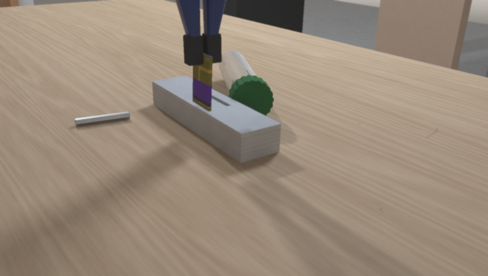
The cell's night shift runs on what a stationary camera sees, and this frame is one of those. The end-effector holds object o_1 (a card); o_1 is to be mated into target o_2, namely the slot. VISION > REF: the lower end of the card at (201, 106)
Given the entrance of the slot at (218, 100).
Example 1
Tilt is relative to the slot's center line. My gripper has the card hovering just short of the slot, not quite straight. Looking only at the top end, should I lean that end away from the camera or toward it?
Toward the camera.

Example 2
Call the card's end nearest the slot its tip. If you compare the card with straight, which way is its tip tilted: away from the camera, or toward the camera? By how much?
Toward the camera, 4.6 degrees

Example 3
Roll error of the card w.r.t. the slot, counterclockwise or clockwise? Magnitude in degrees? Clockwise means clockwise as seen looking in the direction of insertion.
clockwise, 7.0°

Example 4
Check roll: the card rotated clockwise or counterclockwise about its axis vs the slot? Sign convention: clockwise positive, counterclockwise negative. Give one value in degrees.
7.0

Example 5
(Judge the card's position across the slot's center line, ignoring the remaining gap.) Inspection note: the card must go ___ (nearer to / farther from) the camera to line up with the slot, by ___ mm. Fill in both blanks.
Farther from, 19.0 mm

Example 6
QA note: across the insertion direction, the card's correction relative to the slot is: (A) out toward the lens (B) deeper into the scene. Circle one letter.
B

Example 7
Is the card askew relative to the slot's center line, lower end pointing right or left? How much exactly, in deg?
left, 1.7°
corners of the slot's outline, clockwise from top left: (205, 95), (210, 94), (231, 105), (226, 106)
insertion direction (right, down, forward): [-0.02, 0.92, 0.40]
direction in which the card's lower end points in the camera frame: [-0.05, 0.94, 0.33]
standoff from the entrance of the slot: 2.7 mm
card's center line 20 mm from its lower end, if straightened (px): (201, 74)
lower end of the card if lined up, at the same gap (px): (218, 96)
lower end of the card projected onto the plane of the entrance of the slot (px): (201, 110)
